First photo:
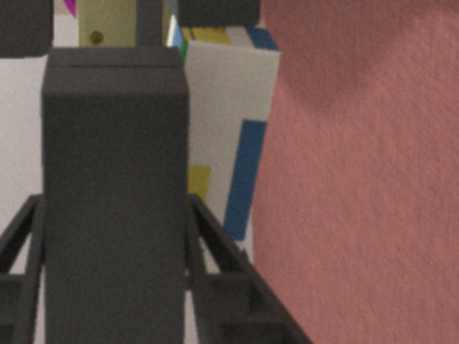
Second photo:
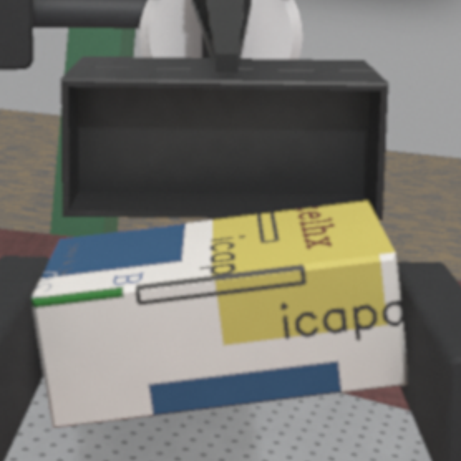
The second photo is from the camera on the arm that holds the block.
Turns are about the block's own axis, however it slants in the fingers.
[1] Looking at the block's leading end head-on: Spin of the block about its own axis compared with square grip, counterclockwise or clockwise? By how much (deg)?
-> 8° clockwise
